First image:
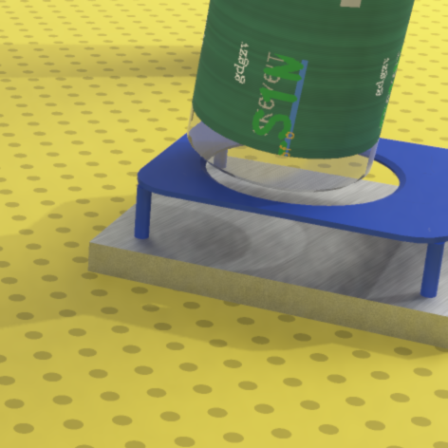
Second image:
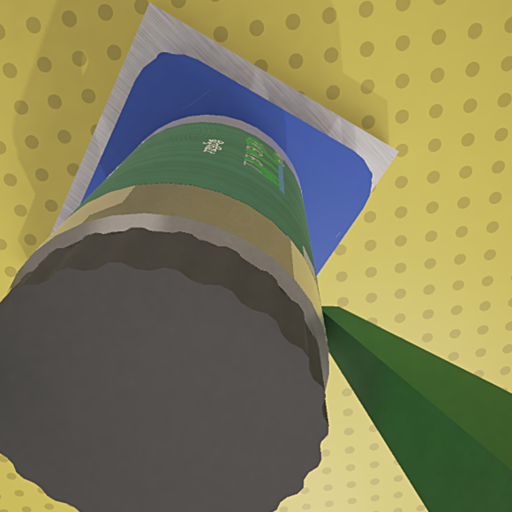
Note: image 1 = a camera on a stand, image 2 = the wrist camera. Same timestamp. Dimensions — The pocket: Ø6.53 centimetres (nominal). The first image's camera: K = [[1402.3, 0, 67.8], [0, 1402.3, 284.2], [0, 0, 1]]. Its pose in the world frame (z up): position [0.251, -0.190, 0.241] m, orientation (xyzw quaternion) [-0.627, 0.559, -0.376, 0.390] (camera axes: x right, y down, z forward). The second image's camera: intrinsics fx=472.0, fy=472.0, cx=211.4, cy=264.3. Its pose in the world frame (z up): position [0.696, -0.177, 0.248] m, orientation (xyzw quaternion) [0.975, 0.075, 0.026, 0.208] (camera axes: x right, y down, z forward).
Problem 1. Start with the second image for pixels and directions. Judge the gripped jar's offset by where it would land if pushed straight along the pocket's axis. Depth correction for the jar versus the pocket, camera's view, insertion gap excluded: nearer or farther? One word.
farther

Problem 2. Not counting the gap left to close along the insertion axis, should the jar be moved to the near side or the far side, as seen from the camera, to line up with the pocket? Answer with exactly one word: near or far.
far

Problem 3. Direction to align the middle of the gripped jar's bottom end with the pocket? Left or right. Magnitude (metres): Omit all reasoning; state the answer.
left, 0.0019 m

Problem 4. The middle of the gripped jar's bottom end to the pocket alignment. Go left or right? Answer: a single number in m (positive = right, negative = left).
-0.0019

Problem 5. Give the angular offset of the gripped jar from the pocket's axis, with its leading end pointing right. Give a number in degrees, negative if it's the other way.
8

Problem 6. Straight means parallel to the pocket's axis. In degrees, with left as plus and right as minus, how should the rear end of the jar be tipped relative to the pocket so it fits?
-8°

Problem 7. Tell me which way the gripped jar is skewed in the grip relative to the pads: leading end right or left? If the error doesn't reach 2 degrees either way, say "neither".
right

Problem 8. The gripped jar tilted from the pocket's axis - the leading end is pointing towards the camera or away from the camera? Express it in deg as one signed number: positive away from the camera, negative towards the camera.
-4

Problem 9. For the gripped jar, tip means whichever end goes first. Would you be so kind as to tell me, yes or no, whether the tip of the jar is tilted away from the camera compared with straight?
No
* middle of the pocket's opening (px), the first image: (302, 168)
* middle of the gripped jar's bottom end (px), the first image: (278, 150)
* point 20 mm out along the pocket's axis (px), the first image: (308, 111)
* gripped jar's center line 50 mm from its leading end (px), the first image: (308, 10)
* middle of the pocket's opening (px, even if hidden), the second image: (205, 224)
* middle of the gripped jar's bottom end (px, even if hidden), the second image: (210, 207)
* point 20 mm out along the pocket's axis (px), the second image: (206, 244)
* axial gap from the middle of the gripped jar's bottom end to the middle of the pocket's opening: 0.0058 m
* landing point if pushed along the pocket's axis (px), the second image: (210, 202)
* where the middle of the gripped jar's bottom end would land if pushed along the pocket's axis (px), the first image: (276, 166)
